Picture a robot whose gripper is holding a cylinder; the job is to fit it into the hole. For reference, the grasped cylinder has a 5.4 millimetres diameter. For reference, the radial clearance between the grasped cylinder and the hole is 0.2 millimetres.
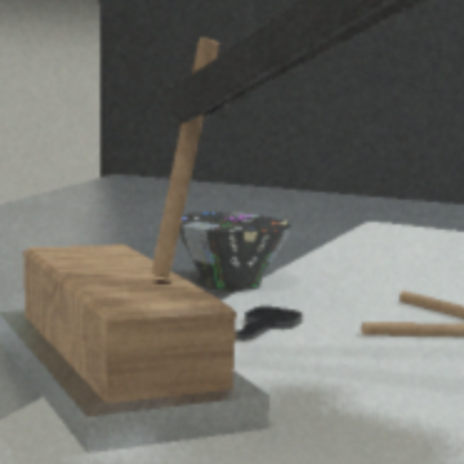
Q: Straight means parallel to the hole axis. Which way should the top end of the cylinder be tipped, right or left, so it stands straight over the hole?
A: It should be tipped left.
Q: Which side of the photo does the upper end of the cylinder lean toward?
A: The right.
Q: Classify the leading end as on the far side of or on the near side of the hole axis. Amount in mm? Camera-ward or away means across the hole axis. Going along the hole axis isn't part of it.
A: Unclear from this view: probably between 3.0 mm to the near side and 11.0 mm to the far side. A closer look or another angle would help.
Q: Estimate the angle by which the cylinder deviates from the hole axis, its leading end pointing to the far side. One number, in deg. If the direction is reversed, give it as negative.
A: -6
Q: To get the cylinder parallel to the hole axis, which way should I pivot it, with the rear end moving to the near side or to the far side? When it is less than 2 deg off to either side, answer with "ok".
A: near side
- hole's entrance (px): (162, 282)
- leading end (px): (160, 275)
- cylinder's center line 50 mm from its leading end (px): (197, 96)
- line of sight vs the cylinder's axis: 84 deg
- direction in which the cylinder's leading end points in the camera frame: [-0.23, 0.95, 0.22]
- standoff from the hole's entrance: 1.7 mm
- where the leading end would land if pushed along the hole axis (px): (160, 281)
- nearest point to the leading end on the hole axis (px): (162, 276)
